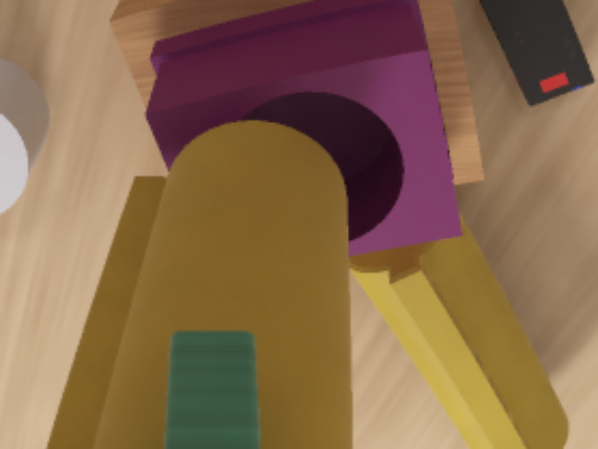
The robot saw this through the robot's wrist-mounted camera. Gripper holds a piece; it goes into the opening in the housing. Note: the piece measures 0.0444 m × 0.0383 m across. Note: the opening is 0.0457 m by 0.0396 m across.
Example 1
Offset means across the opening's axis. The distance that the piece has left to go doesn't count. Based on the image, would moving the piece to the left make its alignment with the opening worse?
Yes

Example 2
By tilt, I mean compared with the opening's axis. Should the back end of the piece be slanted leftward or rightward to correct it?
It should be slanted rightward.

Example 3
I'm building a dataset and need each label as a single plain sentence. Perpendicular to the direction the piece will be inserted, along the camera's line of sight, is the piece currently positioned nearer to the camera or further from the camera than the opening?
It is positioned further from the camera.

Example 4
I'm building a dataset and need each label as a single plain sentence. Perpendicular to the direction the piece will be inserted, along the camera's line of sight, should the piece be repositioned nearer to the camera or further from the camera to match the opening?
It should be repositioned nearer to the camera.

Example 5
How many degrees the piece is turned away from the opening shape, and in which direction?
18.1° clockwise
